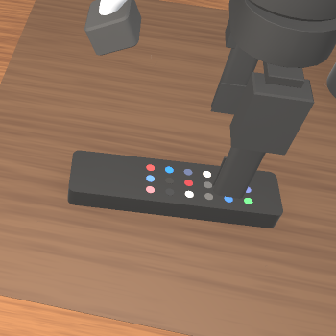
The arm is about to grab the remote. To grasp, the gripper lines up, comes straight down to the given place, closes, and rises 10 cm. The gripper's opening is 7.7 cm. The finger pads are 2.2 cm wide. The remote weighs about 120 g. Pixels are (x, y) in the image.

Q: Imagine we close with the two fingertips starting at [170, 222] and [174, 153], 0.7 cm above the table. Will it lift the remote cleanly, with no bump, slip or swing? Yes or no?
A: Yes
